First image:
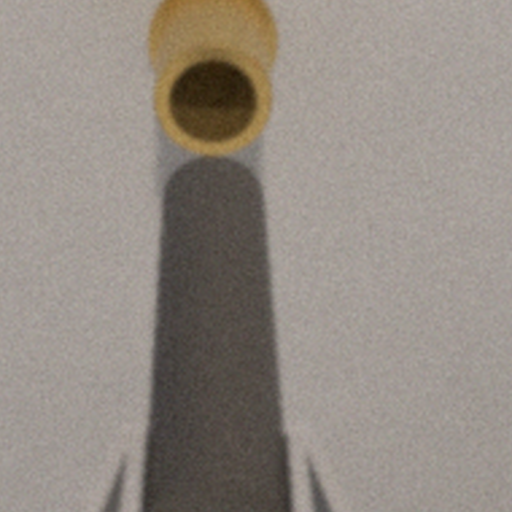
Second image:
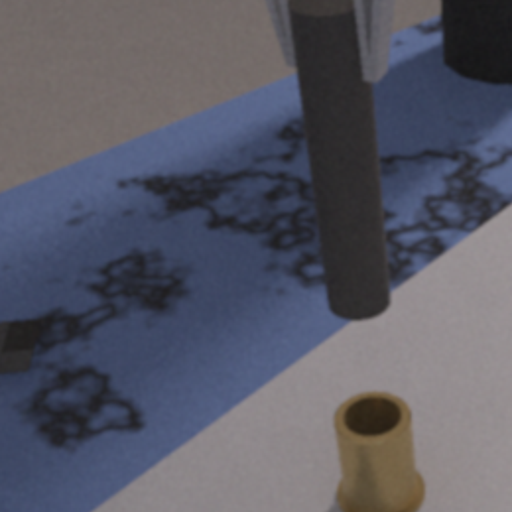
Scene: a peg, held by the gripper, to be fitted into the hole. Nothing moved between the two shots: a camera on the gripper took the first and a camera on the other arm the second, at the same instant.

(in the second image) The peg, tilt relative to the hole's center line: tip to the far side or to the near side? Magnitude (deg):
0°
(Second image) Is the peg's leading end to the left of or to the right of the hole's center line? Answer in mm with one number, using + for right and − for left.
0.0
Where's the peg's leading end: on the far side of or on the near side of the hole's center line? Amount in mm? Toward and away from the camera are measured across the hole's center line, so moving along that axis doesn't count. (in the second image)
far side, 0.1 mm
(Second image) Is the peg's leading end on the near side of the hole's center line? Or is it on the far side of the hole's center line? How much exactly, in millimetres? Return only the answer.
far side, 0.1 mm
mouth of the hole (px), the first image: (213, 102)
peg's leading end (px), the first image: (213, 201)
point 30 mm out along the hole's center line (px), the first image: (213, 187)
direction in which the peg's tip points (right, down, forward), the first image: [-0.01, -0.54, 0.84]
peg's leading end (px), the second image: (359, 301)
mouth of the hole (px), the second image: (372, 416)
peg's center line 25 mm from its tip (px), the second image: (348, 204)
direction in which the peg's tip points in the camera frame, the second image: [0.03, 0.71, 0.70]
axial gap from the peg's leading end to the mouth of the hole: 34.7 mm
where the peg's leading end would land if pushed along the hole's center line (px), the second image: (372, 415)
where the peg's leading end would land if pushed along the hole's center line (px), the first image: (213, 101)
